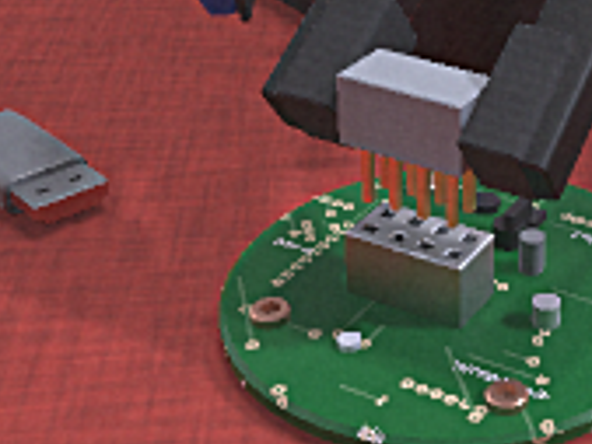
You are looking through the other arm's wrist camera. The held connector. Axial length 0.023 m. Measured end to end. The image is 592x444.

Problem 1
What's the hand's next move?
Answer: It's lined up and straight, so guide it straight in.
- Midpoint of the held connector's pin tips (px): (419, 205)
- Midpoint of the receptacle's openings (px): (420, 232)
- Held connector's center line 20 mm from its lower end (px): (417, 92)
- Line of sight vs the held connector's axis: 58°
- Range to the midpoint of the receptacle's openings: 20.2 cm
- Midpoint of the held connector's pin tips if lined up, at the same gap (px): (419, 204)
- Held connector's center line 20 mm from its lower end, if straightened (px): (417, 92)
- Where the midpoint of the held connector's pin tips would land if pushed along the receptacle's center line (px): (419, 233)
